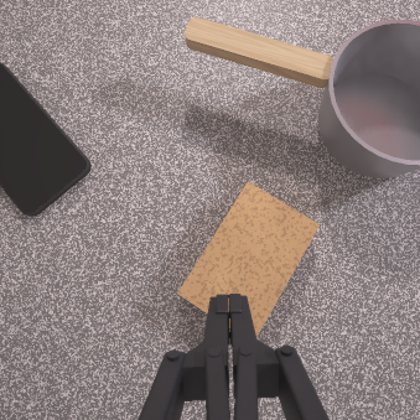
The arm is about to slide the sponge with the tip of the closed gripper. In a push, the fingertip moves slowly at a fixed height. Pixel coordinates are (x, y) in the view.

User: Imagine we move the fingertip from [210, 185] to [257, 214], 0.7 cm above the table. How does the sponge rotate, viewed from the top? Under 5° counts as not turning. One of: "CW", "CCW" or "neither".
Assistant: CW
